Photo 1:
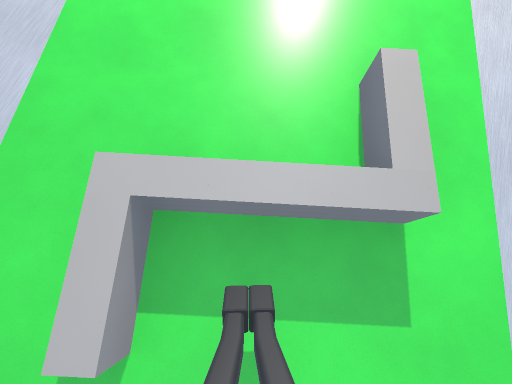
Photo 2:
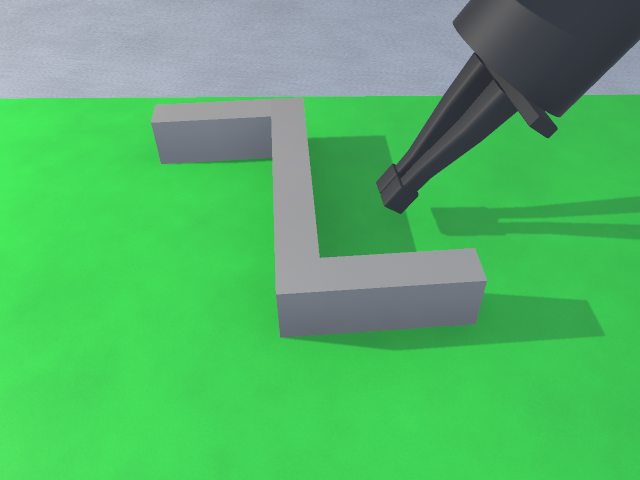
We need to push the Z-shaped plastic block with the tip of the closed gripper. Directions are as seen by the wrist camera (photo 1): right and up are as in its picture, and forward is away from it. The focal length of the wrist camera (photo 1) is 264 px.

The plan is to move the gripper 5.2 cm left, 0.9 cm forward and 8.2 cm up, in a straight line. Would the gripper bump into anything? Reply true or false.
true
